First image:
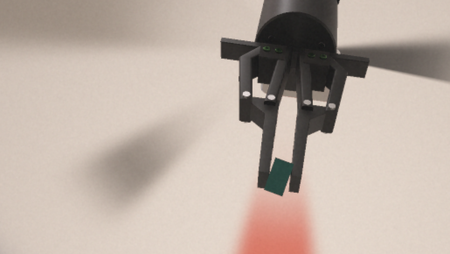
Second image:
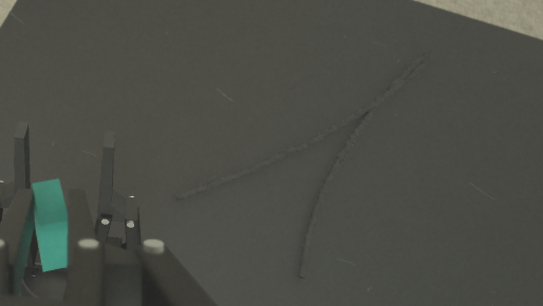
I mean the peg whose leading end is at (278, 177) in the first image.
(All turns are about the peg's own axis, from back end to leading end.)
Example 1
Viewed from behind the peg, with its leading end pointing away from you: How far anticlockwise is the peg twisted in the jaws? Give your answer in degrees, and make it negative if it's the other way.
12
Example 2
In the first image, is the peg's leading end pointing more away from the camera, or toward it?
Toward
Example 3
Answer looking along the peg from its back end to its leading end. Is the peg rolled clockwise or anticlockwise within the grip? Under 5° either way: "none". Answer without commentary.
Anticlockwise
